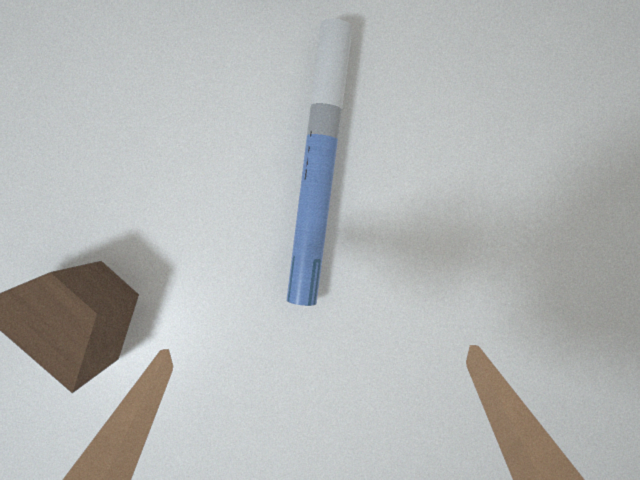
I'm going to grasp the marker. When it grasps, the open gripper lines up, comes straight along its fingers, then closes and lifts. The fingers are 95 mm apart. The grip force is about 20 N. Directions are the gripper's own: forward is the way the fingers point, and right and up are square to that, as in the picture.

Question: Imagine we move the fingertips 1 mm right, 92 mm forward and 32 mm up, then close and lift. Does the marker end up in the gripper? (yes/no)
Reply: no
